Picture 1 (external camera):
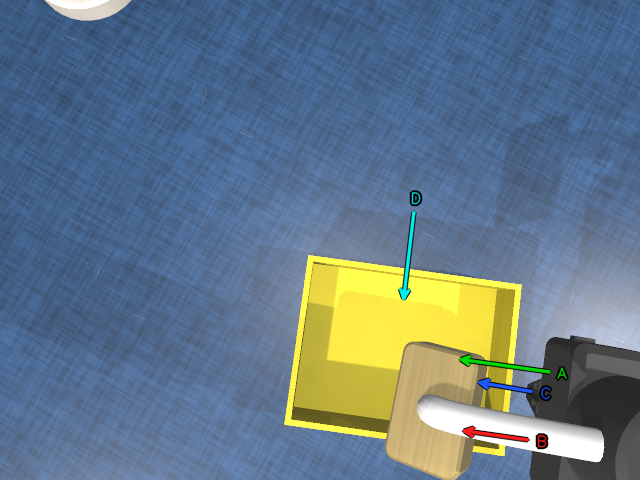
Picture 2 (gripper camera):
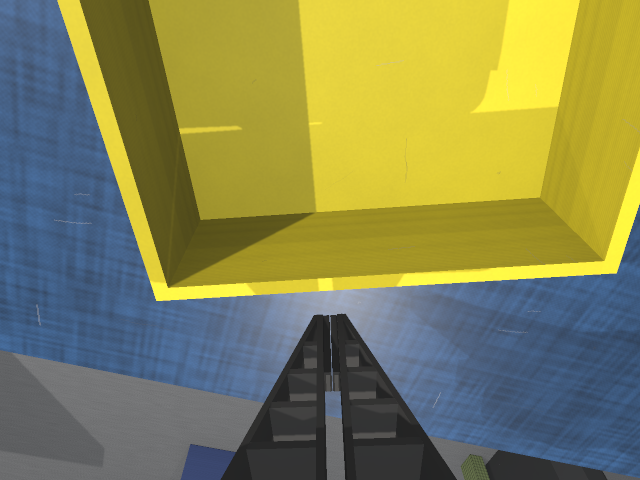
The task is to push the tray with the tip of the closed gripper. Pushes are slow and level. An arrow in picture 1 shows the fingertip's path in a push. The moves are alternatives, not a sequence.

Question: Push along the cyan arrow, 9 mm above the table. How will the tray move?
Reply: It slides along with almost no turn.

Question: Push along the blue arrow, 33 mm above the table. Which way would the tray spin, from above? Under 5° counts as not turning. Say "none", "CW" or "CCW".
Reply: none

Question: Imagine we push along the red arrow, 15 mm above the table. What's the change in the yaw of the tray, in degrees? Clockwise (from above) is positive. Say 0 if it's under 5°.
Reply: 8
